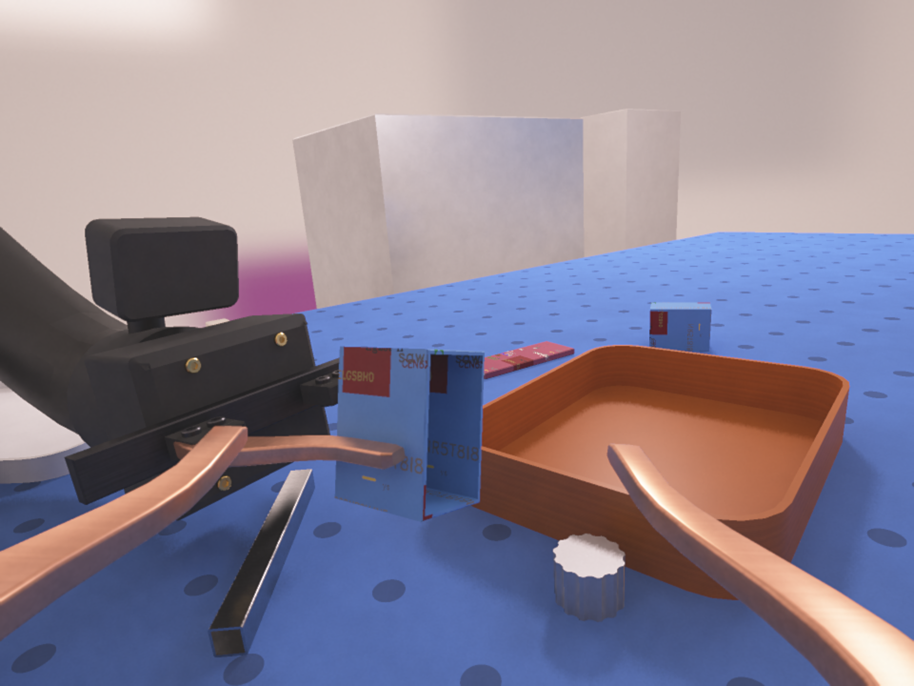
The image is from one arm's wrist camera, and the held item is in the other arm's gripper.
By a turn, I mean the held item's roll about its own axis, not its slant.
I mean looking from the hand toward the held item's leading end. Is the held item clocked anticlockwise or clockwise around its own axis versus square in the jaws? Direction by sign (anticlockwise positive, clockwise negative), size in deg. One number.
+17
